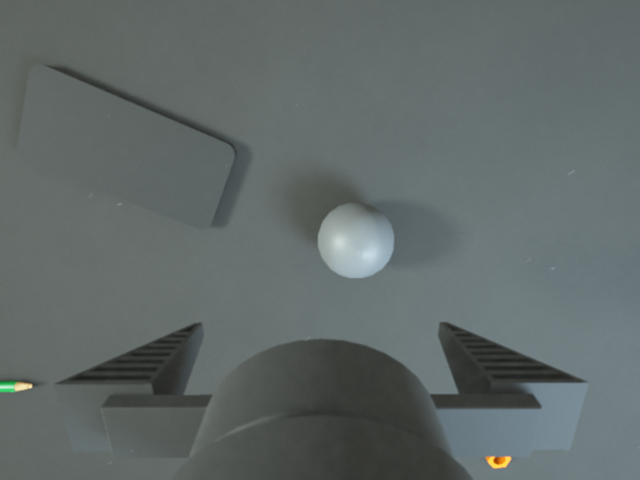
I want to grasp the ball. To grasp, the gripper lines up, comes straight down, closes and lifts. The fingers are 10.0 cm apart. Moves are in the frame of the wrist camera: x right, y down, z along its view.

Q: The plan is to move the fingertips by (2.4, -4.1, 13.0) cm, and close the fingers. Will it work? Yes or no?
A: Yes

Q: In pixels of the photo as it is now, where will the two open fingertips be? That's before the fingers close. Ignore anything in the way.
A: (286, 236) and (418, 235)

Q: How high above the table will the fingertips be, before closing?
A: 1.2 cm
